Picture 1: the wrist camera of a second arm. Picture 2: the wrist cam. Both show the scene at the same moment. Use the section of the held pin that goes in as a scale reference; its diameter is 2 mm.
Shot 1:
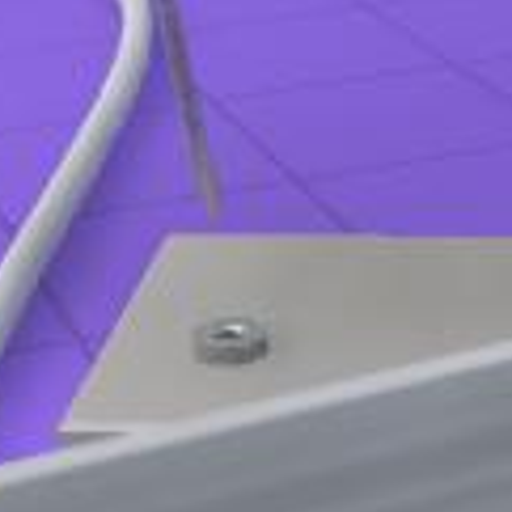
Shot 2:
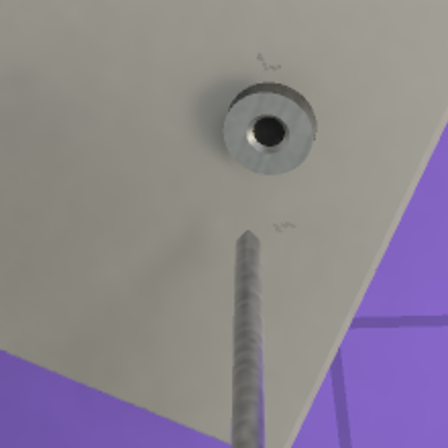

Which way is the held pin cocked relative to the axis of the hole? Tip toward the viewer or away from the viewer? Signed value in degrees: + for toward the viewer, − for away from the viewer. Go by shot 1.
-7

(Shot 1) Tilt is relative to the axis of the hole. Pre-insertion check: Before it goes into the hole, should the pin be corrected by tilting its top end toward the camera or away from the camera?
Its top end should be tilted 7° away from the camera.

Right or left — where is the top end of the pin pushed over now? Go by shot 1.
It is pushed over to the left.

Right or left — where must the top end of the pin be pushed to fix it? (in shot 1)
It must be pushed to the right.

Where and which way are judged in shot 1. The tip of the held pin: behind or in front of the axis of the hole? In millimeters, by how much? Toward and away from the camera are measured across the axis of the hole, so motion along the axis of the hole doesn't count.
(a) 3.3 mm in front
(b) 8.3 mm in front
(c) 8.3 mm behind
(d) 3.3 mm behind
d

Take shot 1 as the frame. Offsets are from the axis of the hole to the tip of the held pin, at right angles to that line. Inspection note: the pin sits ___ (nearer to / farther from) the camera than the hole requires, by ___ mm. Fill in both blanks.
Farther from, 3.3 mm
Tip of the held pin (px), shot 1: (215, 219)
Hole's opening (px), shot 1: (229, 332)
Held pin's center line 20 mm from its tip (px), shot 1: (172, 33)
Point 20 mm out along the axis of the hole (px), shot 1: (215, 138)
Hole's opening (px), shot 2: (268, 134)
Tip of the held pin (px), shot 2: (248, 231)
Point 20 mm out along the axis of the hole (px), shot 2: (226, 250)
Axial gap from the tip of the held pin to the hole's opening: 10.6 mm
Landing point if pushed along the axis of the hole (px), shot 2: (268, 171)
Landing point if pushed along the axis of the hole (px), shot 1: (222, 319)

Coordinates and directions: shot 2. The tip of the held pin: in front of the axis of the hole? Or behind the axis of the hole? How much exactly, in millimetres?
Behind, 3.2 mm

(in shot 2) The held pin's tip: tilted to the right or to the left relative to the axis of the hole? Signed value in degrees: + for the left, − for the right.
7

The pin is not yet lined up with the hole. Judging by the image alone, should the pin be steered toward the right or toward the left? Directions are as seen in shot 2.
Toward the left

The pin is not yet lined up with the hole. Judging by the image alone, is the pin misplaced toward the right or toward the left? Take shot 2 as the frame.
Toward the right
